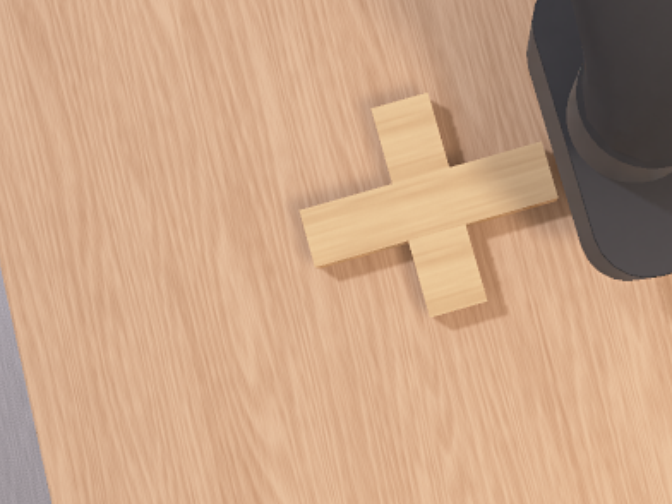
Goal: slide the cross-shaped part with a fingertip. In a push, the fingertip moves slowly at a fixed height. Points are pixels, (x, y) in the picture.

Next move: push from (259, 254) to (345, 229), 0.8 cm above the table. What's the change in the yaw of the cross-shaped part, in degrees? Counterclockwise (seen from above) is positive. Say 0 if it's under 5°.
0

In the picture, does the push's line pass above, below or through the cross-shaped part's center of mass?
Through it

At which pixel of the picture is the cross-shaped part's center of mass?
(429, 205)
